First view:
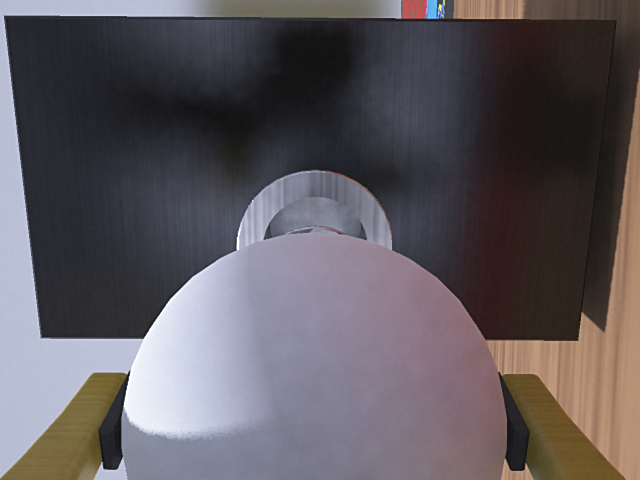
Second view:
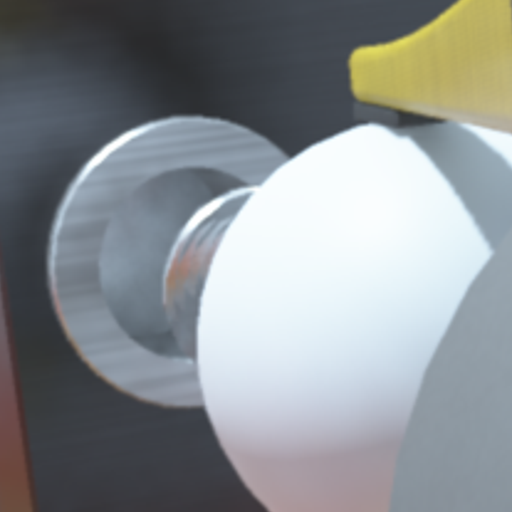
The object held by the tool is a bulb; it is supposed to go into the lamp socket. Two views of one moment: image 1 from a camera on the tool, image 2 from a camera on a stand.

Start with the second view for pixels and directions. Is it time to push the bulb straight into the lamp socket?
Yes. It's lined up and straight, so push it straight in.
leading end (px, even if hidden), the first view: (315, 280)
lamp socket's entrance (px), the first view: (315, 248)
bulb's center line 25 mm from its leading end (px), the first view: (315, 325)
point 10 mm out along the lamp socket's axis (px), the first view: (315, 260)
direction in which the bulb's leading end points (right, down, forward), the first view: [-0.01, -0.26, 0.96]
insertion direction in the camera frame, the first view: [-0.01, -0.26, 0.97]
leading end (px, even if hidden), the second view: (255, 286)
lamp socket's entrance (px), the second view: (194, 265)
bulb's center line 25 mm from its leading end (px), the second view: (324, 310)
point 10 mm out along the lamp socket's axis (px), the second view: (218, 273)
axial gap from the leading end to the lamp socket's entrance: 0.025 m
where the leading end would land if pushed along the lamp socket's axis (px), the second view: (194, 265)
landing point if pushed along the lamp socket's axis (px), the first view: (315, 248)
